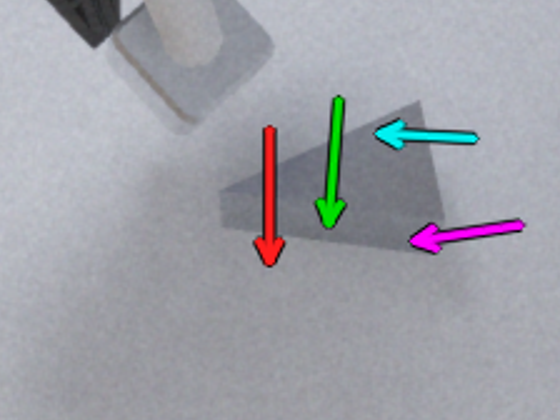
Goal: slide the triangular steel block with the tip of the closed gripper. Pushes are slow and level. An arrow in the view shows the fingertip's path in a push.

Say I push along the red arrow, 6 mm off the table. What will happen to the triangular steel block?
It slides, and turns counterclockwise by about 30° (seen from above).
